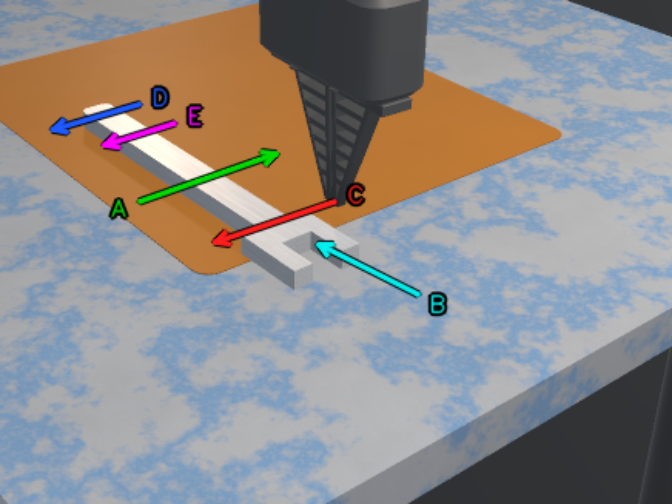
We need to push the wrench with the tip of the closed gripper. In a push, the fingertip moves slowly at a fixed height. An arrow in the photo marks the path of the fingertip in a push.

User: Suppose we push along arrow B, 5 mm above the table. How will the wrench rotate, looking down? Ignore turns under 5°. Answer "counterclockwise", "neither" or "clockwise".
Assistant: neither
